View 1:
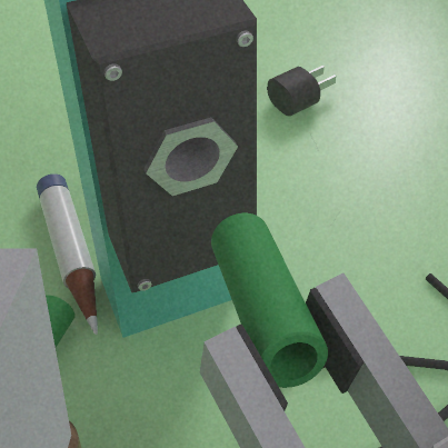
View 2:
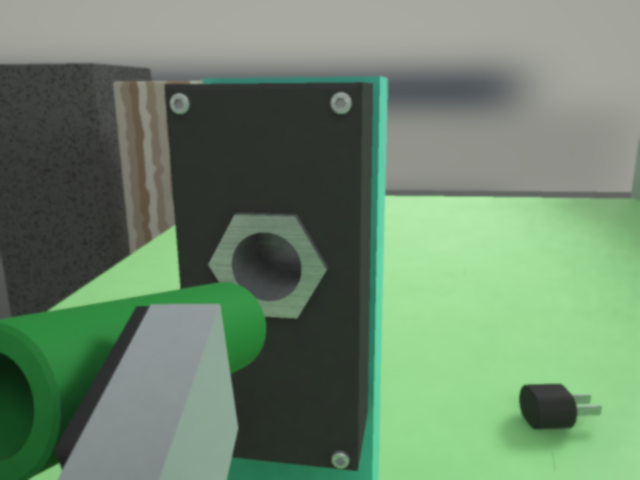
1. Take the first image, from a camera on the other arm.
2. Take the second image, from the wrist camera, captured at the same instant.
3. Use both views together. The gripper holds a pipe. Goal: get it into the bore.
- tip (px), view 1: (240, 238)
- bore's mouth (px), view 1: (192, 159)
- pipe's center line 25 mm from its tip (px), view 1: (259, 282)
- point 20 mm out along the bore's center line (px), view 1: (212, 195)
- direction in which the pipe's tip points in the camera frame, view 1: [-0.25, -0.47, 0.85]
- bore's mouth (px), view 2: (266, 267)
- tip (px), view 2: (225, 326)
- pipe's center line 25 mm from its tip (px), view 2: (162, 347)
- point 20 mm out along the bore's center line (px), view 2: (246, 290)
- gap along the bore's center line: 41.6 mm
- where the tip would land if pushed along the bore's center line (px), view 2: (272, 269)
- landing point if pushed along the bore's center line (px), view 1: (197, 159)
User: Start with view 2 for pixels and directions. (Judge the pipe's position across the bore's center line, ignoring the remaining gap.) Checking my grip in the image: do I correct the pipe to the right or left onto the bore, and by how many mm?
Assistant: Left, 1.8 mm
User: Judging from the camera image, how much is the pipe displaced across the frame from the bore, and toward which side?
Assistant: 1.8 mm toward the right
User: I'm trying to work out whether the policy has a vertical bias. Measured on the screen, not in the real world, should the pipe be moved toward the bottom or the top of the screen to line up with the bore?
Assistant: Top
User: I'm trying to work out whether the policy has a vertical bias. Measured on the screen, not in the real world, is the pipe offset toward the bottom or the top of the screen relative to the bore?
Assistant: Bottom
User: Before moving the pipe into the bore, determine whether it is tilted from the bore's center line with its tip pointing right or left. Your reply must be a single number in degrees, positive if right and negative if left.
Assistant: 8
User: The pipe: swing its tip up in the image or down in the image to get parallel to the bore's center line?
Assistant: up
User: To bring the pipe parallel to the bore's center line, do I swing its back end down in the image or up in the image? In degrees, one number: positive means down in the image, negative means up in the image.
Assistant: 14
